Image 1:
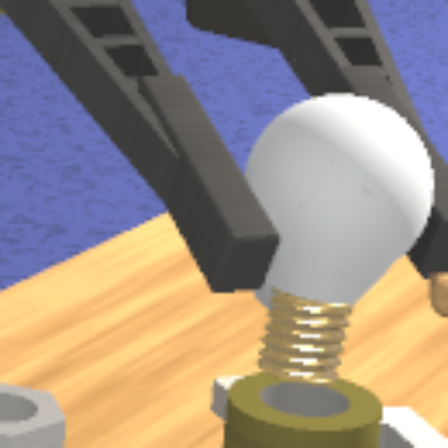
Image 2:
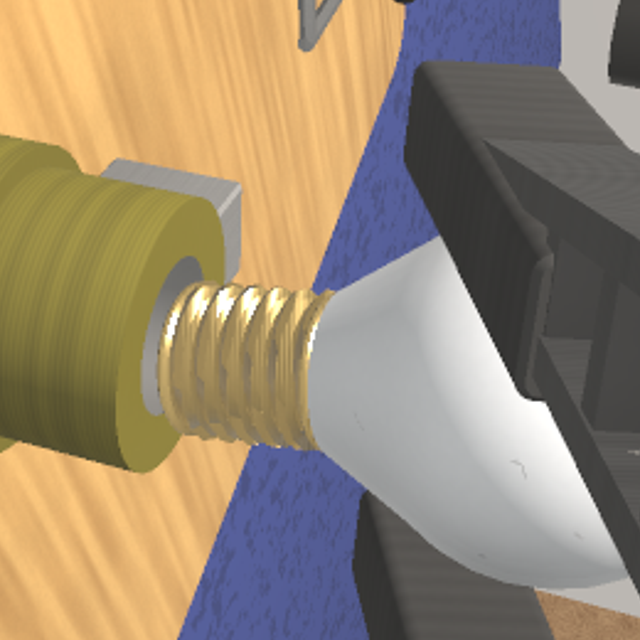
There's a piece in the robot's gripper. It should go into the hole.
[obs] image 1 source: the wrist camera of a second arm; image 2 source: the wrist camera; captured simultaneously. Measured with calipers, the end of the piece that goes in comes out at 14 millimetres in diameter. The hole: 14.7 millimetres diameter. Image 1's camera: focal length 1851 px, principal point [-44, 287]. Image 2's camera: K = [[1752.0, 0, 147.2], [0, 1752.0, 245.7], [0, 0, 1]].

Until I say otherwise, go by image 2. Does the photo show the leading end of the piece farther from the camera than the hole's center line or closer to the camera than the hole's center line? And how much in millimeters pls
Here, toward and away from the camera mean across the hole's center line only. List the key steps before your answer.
Image 2: leading end at [190, 358], hole at [173, 335]
Image 1: leading end at [295, 374], hole at [304, 399]
Let g be the gap along the axis, d the offset away from image 2's camera, and s the offset downward in image 2
s ≈ 1.6 mm
In image 2 it looks 1.9 mm out along the axis: 0.95 g + 0.32 d = 1.9
In image 1 it looks 4.0 mm out along the axis: 0.93 g - 0.38 d - 0.04 s = 4.0
Solving: g = 3.1 mm, d = -3.2 mm
Answer: closer, 3.2 mm

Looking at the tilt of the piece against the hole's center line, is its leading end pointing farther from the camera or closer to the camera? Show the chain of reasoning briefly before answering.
If it were straight, the piece would be seen about 72° from end-on
It's seen about 64° from end-on
Its tail end leans 72 - 64 = 8° closer to the camera, so its leading end points farther from the camera
Answer: farther

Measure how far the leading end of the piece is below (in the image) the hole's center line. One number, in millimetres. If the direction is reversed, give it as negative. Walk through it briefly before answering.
Leading end at [190, 358], hole at [173, 335]
Gap along the axis ≈ 3.1 mm
Pushed straight in, it lands at [158, 350]
Its miss has a component of 17.9 px down in the image
Scale that way ≈ 11.28 px/mm
Offset = 17.9 / 11.28 = 1.6 mm
Answer: 1.6

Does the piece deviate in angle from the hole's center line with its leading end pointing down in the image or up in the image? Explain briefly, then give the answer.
Leading end at [190, 358]
20 mm back along its center line: [408, 379]
If it were straight, that would be at [412, 411]
The difference has a component of 30.1 px up in the image
At about 12.12 px/mm, that's 30.1 / 12.12 = 2.5 mm
Its tail end leans asin(2.5 / 20) = 7° that way, so its leading end points down in the image
Answer: down
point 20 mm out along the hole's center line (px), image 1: [317, 285]
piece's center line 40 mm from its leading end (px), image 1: [348, 138]
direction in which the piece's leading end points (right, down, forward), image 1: [-0.18, 0.96, 0.20]
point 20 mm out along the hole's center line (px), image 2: [389, 386]
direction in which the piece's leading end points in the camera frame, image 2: [-0.88, -0.06, 0.47]
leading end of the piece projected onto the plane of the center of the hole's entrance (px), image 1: [293, 391]

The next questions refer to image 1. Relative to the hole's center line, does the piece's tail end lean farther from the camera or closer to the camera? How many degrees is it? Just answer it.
farther, 9°

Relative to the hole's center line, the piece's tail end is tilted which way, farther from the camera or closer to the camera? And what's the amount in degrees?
farther, 9°

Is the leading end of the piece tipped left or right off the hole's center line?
left

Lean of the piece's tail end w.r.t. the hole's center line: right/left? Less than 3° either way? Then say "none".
right
